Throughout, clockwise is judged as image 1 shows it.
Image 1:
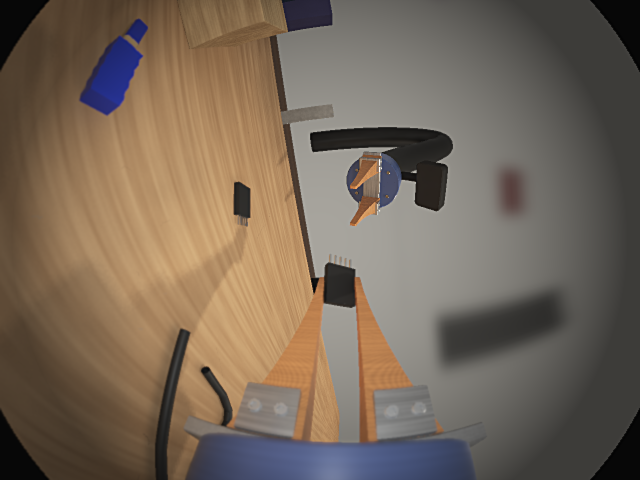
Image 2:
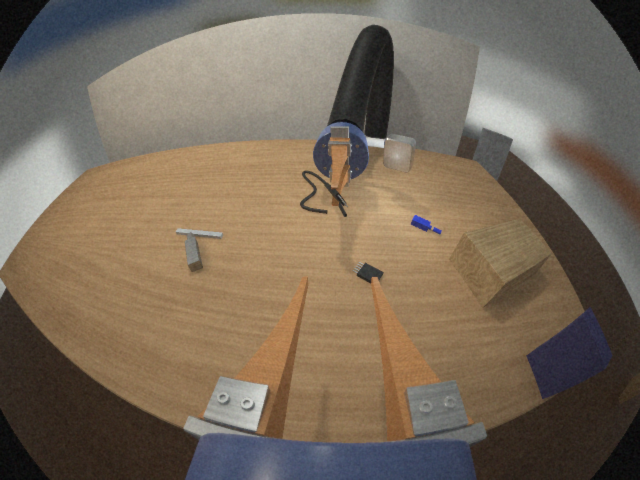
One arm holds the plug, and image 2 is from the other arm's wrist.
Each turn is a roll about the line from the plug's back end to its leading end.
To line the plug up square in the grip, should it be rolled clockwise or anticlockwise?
anticlockwise
